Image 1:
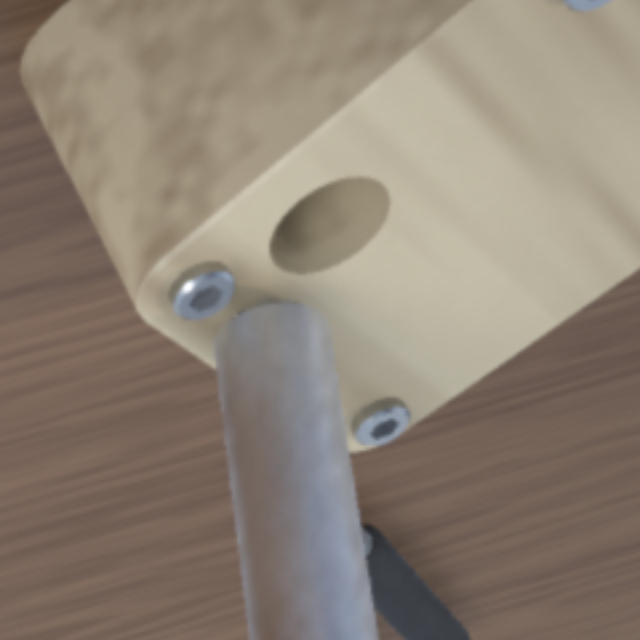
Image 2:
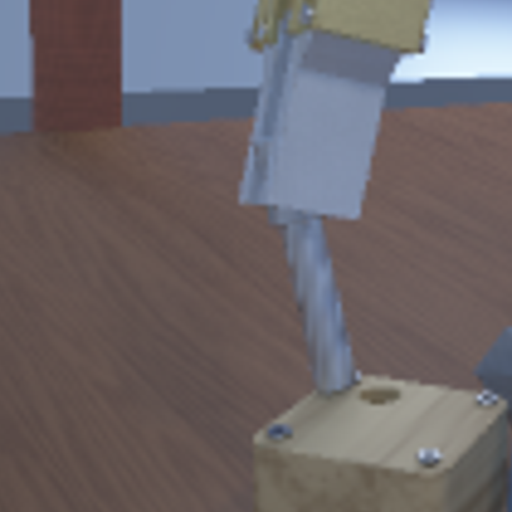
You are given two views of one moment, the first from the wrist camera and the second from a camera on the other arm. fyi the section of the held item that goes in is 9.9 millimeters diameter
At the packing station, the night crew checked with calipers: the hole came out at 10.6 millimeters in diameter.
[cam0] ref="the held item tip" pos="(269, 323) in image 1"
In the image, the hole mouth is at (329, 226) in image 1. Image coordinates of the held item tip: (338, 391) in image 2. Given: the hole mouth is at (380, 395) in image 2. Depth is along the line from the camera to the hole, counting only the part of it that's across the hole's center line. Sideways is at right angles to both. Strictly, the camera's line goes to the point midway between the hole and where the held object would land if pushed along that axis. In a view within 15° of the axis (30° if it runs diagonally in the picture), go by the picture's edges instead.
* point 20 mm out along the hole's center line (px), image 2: (382, 319)

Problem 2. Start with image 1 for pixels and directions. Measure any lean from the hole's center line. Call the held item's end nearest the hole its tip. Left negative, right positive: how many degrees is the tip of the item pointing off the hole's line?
16°

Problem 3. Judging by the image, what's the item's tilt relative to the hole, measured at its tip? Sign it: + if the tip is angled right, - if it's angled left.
16°
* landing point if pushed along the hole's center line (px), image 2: (338, 395)
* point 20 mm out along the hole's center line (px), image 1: (432, 393)
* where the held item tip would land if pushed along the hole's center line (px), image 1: (264, 314)
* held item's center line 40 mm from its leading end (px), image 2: (303, 235)
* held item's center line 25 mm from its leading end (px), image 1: (303, 567)

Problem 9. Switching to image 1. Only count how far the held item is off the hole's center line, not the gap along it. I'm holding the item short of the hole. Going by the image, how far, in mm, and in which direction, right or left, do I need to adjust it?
8.2 mm, right

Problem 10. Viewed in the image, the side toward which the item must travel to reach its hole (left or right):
Right

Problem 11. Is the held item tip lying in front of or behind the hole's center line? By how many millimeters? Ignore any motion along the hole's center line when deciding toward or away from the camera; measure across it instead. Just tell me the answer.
behind, 5.9 mm

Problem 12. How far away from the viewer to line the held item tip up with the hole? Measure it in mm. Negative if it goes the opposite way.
-5.9

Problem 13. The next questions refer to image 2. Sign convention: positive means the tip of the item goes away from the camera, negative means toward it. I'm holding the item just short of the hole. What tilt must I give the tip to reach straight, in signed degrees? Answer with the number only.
10
